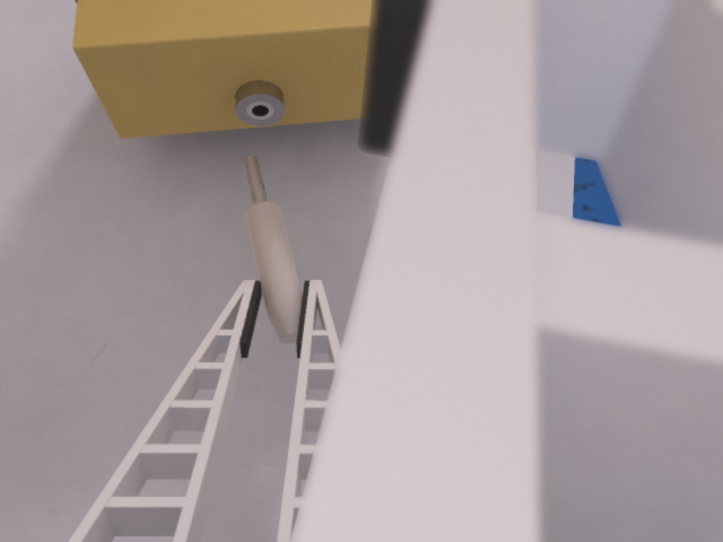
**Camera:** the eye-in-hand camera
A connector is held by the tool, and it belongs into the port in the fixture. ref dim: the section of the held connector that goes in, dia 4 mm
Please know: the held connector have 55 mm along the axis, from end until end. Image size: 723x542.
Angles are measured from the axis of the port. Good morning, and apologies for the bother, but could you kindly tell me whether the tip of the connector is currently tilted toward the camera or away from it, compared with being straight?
Away
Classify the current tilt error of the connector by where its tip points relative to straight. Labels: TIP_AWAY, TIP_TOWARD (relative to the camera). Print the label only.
TIP_AWAY
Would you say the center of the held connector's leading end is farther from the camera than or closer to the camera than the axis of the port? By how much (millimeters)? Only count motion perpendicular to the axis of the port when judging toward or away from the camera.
6.1 mm farther
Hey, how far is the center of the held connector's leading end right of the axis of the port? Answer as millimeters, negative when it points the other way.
-3.5
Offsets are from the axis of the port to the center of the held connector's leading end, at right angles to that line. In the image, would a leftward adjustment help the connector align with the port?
No
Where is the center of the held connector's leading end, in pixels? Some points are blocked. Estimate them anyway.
(250, 158)
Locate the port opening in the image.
(260, 110)
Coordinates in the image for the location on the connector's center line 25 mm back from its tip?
(268, 234)
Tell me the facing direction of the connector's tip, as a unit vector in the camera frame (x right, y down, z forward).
[-0.26, -0.87, 0.43]
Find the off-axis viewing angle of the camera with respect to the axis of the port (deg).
50
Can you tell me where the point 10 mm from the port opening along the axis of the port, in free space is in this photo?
(262, 139)
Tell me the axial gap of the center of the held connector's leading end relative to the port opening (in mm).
11.6
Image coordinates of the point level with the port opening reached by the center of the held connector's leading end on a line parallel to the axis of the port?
(248, 125)
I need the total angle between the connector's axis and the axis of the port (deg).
9
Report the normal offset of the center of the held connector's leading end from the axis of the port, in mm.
7.0
